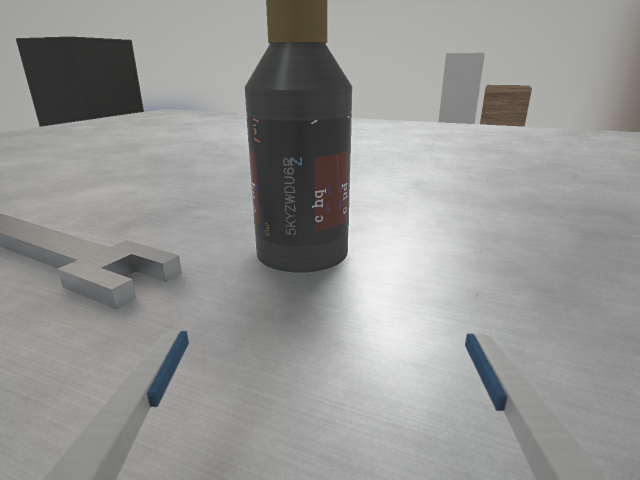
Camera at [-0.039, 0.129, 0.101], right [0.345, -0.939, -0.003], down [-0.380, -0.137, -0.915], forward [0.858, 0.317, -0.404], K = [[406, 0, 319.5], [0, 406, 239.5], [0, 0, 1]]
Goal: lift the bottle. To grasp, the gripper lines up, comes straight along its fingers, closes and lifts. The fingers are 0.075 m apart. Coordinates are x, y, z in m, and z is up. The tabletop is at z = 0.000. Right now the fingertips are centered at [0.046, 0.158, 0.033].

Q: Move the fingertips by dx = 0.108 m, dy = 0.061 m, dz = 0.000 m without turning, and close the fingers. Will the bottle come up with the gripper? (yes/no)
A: yes

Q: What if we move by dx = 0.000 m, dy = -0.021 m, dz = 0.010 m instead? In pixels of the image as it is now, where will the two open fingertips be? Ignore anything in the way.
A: [253, 320] and [561, 322]

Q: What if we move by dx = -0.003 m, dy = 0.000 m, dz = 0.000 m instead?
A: [182, 342] and [464, 344]

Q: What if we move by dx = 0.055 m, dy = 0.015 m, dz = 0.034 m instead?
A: [234, 164] and [440, 164]
